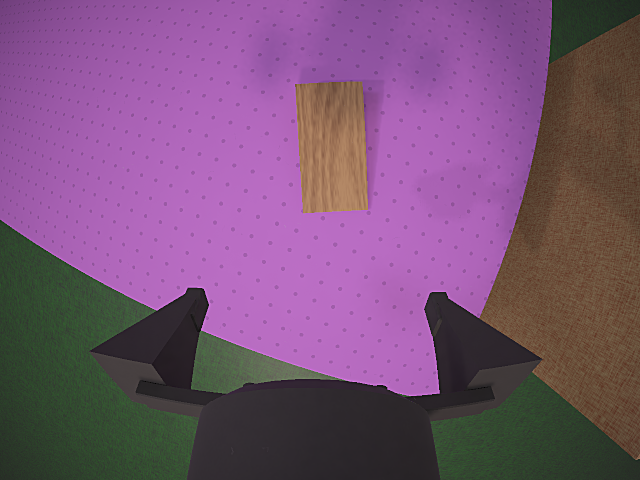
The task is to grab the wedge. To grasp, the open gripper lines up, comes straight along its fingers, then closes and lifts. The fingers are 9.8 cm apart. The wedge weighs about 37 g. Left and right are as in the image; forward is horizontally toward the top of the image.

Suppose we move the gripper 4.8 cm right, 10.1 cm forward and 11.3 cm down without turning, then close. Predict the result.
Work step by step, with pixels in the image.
Open fingertips: (316, 128) and (436, 135)
Their height above the table: 0.9 cm
Way in: a finger hits the wedge at (307, 137).
Answer: A finger hits the wedge on the way in.

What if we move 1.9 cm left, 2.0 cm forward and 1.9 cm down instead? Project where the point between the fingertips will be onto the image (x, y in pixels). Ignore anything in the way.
(278, 248)

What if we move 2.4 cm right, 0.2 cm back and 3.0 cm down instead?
(363, 288)

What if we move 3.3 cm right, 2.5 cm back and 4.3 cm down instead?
(372, 318)

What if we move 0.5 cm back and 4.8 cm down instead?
(317, 285)

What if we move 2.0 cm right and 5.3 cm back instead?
(358, 402)

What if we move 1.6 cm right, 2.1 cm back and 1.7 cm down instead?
(349, 330)

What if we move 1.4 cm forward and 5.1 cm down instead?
(317, 252)

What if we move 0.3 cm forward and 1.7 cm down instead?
(316, 284)
